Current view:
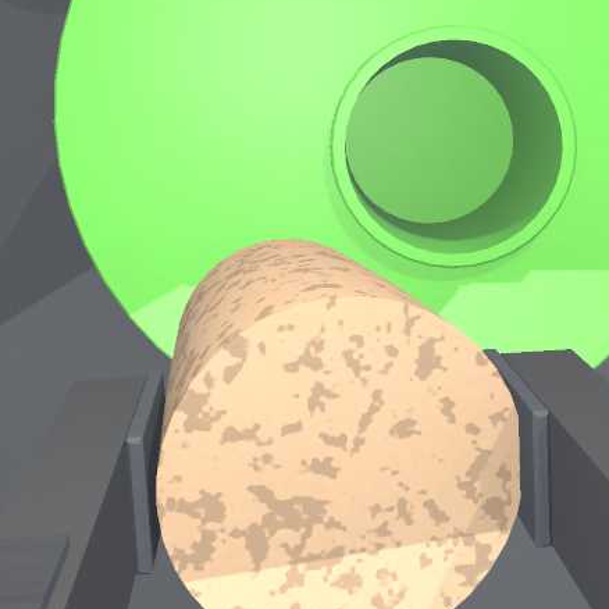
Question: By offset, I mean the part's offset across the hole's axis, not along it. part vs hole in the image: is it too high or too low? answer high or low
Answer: low
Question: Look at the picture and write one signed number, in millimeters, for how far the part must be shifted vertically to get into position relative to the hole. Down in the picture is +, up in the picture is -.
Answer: -23.6 mm
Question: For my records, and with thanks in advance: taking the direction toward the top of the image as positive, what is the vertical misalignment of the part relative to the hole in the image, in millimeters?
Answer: -23.6 mm
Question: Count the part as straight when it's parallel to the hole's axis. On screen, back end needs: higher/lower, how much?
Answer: Higher, 4°
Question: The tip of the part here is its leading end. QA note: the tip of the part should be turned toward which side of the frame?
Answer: Right
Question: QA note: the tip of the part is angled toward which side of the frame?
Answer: Left
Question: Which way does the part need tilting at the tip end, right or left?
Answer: Right
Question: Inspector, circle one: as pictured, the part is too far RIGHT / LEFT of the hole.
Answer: Left
